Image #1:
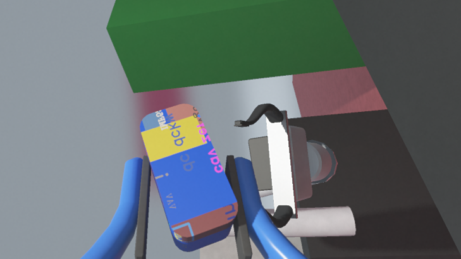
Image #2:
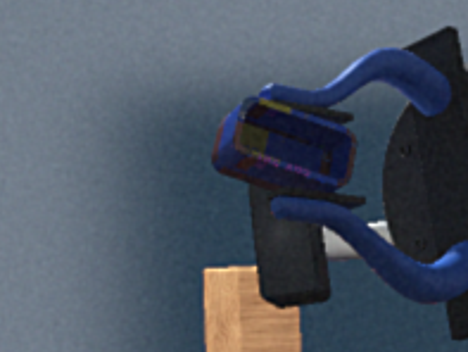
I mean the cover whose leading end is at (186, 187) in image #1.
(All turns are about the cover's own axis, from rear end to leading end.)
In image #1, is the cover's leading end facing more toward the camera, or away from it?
away
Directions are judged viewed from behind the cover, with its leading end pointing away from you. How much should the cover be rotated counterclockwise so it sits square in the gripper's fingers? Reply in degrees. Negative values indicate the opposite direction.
-18
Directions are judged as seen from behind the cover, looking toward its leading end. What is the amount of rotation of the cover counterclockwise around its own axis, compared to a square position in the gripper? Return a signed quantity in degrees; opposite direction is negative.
+18
